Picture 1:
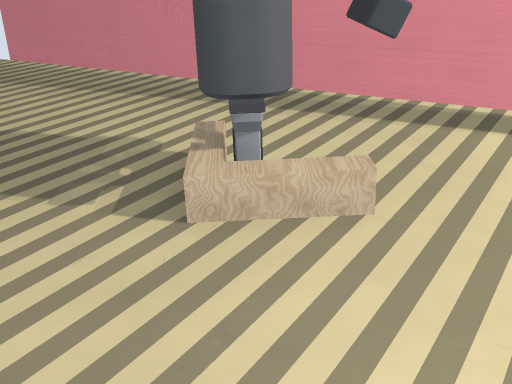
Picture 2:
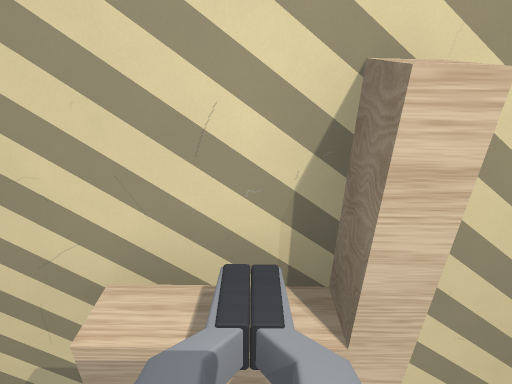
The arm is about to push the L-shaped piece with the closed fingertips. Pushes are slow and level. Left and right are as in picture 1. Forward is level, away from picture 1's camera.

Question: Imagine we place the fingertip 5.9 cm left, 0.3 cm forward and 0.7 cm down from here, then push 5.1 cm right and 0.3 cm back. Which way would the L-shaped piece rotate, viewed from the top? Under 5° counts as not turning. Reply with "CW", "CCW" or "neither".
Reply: CW
